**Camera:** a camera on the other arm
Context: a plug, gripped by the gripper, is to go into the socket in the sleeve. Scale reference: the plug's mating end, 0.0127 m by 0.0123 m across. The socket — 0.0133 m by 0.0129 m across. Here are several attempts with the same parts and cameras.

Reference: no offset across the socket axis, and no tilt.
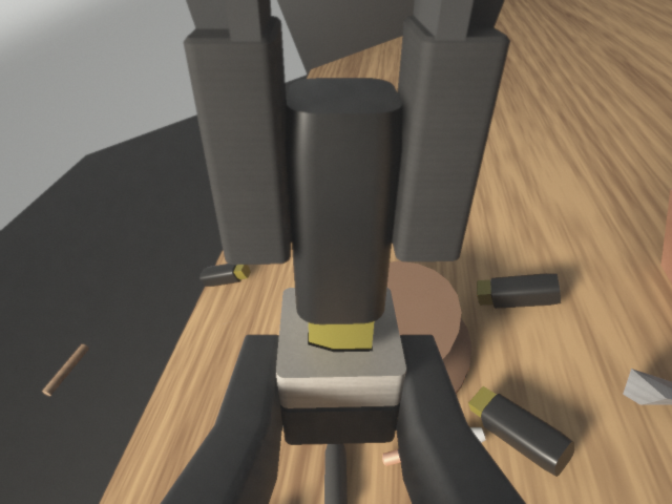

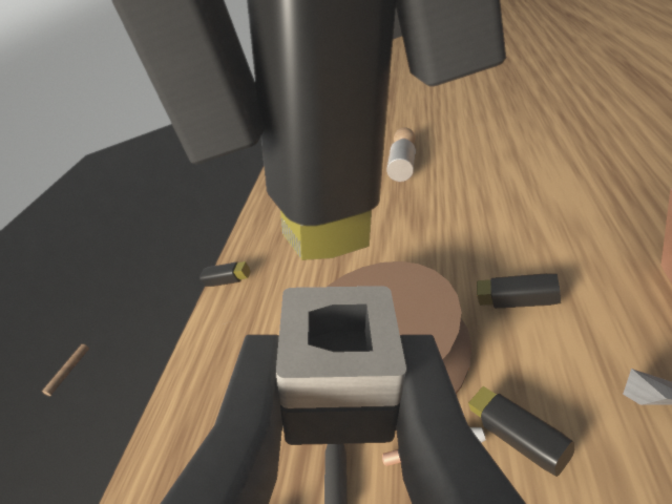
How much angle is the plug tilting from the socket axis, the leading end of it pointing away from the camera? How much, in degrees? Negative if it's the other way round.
0

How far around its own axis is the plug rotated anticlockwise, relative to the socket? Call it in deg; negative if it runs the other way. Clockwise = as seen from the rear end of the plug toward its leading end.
26

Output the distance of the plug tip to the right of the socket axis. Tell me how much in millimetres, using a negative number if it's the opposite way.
-3.2

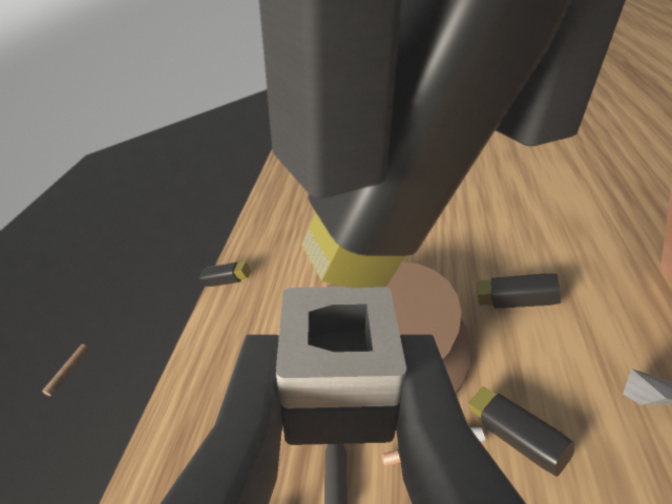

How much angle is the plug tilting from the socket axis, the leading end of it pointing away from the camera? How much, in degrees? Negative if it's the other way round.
-2

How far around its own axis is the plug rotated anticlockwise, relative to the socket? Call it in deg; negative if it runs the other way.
24

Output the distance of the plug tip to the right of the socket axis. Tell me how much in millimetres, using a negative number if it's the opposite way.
0.2

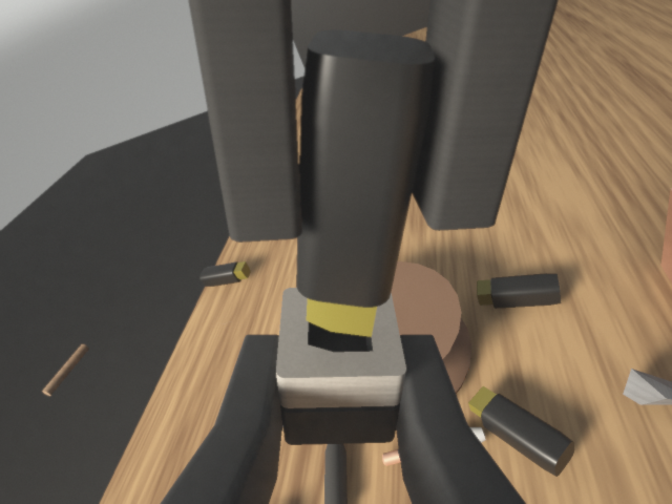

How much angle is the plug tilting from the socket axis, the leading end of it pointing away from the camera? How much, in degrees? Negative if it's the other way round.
0

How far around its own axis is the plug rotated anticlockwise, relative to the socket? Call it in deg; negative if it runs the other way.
-8

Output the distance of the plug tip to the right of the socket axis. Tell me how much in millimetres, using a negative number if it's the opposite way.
0.3

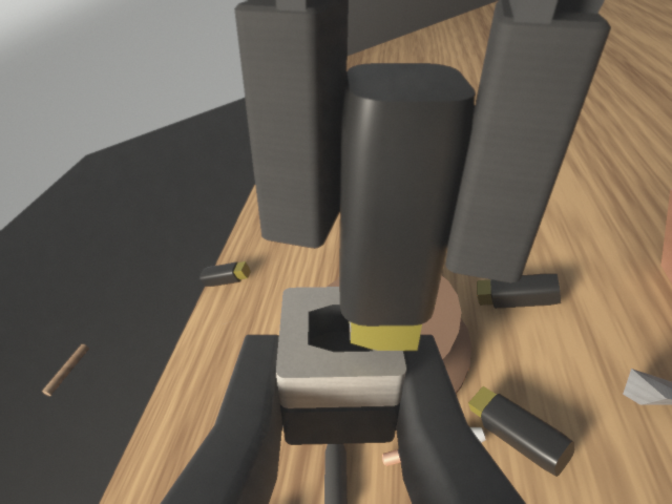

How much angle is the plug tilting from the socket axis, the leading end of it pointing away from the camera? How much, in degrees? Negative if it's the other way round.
1

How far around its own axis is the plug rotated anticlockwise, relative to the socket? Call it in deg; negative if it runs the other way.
-1

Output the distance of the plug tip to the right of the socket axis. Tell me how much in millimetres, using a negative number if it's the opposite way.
8.4

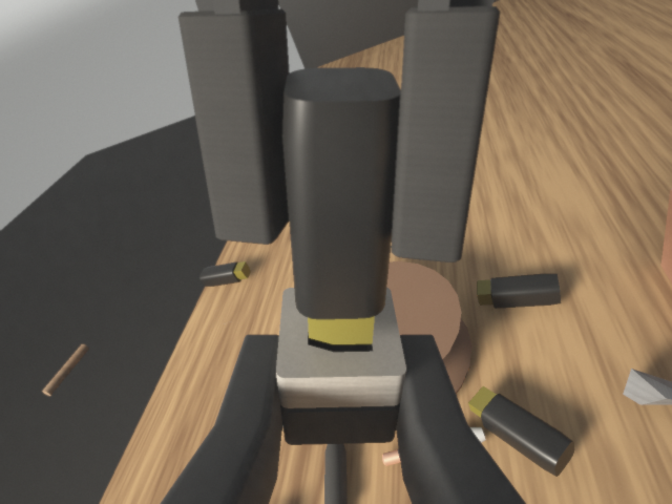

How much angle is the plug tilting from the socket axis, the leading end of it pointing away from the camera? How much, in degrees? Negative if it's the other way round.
0

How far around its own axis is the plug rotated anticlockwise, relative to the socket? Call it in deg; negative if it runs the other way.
0

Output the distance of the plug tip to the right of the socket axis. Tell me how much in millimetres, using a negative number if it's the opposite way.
0.0

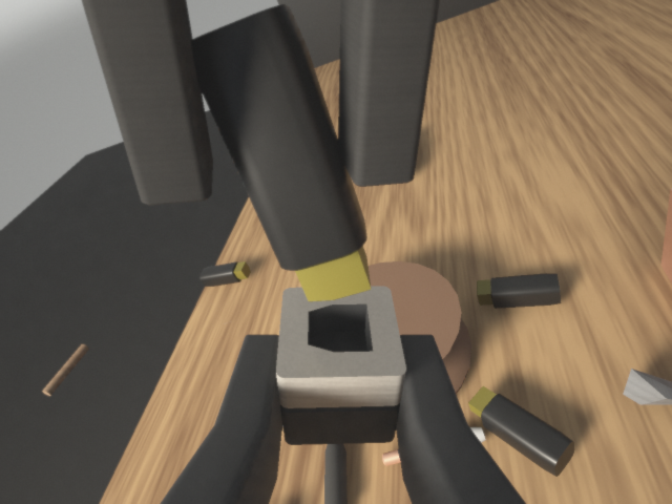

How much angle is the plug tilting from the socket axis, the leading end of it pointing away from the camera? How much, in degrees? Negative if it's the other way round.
-10

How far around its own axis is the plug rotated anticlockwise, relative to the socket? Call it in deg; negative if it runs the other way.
0

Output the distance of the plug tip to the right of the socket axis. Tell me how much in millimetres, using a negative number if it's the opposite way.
-0.1

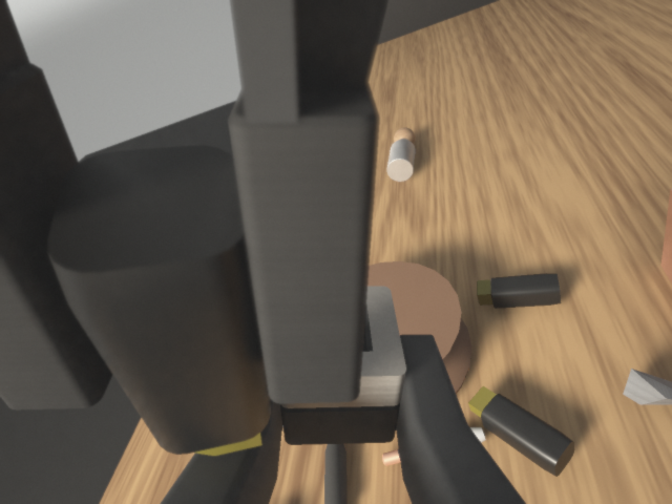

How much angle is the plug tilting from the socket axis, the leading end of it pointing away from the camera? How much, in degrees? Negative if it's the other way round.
10

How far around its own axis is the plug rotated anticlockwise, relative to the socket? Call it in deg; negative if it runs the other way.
13

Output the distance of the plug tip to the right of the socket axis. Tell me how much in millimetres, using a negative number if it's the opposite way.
-23.5
